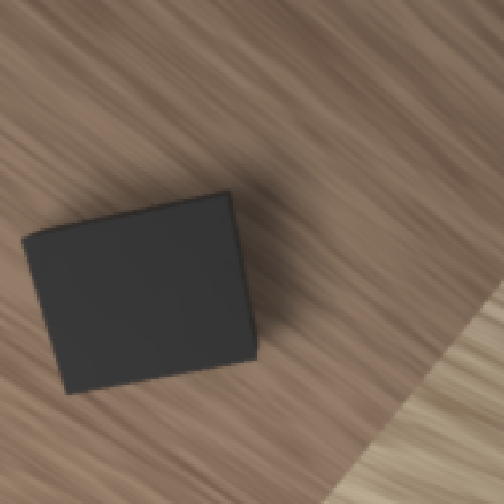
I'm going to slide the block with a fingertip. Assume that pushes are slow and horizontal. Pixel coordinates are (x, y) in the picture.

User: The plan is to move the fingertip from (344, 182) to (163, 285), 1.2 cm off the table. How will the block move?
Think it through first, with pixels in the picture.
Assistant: In the picture, it goes mostly left.
The center of mass is at (147, 294).
The push's line passes through the center of mass.
Pushing left, through the center of mass, slides it with almost no turn.
Answer: It slides along with almost no turn.
